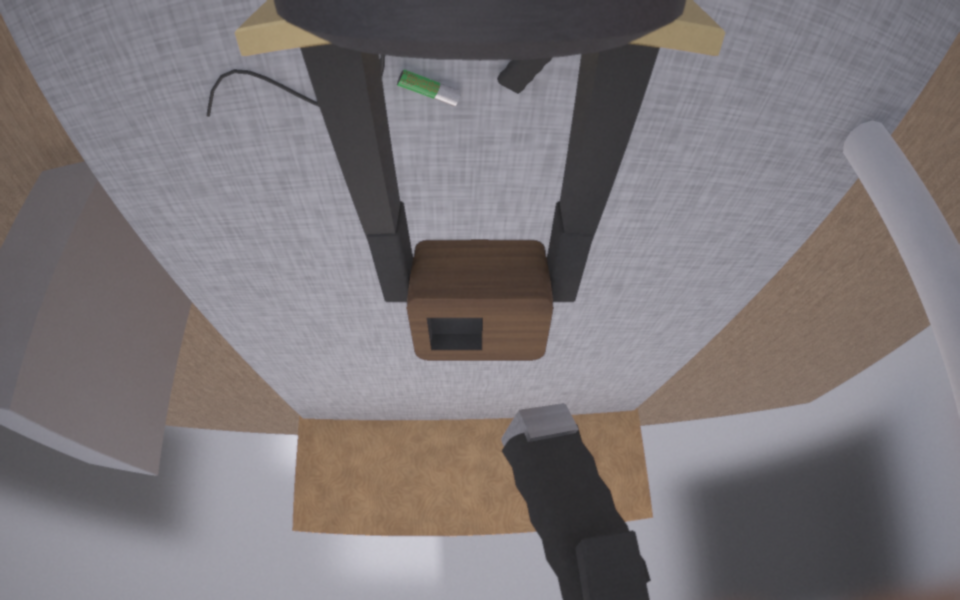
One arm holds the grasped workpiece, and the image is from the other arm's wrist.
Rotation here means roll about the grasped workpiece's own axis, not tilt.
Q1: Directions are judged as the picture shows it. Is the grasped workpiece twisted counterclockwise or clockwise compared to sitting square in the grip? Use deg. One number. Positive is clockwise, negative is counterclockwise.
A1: +17
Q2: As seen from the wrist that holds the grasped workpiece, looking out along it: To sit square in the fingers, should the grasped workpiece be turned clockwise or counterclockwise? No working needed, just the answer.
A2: Counterclockwise
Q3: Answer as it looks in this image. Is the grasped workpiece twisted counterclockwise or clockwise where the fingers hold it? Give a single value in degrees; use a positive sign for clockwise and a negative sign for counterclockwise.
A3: +17
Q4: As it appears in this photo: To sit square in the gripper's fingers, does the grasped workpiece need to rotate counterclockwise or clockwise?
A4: Counterclockwise
